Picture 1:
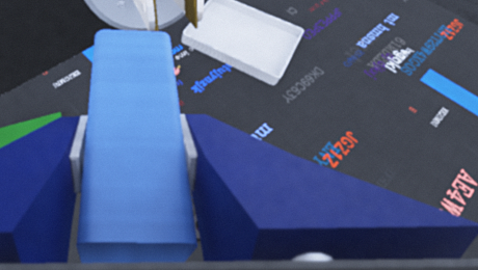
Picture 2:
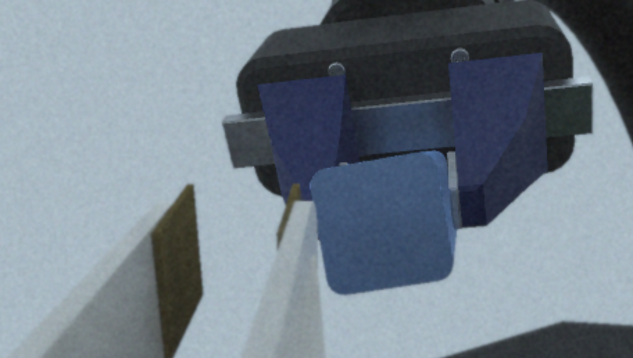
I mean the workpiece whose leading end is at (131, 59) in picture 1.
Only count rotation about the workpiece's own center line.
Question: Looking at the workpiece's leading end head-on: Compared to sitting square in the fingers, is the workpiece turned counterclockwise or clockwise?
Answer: Counterclockwise
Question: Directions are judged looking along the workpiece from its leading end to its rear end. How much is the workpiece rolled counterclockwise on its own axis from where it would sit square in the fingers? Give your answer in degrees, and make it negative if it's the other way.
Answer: 4
